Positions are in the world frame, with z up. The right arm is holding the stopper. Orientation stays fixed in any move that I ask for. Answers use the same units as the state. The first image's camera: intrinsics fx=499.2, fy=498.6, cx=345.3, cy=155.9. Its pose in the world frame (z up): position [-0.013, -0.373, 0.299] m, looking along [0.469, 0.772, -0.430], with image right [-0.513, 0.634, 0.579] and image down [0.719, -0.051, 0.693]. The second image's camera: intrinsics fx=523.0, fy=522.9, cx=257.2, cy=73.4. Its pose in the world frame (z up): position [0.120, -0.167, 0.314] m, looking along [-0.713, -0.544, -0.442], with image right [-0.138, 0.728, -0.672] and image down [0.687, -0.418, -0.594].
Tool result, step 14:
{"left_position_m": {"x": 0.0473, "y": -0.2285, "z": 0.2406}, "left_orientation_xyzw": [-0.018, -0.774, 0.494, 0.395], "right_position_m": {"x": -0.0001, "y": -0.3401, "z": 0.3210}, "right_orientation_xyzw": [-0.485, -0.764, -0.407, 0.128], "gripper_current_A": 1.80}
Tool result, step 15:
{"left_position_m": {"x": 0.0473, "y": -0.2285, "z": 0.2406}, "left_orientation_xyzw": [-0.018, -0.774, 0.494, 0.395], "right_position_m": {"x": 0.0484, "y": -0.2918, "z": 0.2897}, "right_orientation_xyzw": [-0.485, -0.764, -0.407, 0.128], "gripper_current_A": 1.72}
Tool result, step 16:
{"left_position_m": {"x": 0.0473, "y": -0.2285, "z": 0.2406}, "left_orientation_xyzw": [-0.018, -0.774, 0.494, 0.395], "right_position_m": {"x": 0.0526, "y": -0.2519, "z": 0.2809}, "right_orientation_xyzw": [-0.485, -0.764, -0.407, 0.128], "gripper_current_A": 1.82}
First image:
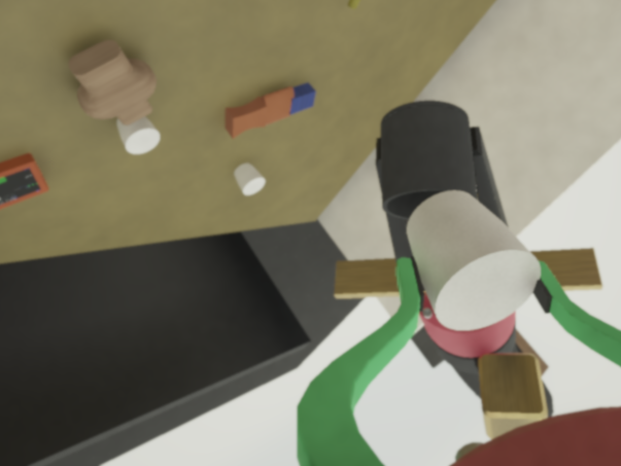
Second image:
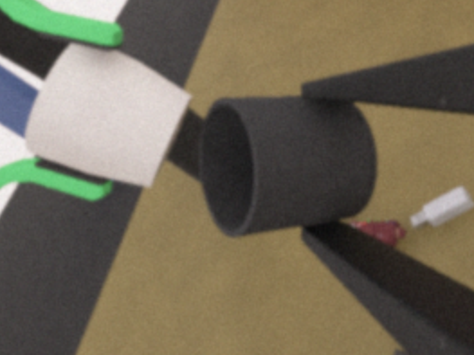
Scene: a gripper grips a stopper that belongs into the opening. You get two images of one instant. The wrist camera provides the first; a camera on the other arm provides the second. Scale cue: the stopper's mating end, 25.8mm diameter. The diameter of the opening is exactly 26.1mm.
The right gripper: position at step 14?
{"x": -0.0001, "y": -0.3401, "z": 0.3210}
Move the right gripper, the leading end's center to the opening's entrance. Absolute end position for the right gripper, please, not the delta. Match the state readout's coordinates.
{"x": 0.0577, "y": -0.2424, "z": 0.2723}
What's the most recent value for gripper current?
1.82 A
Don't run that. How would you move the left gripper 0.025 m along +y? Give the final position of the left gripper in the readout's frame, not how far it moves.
{"x": 0.0473, "y": -0.2035, "z": 0.2406}
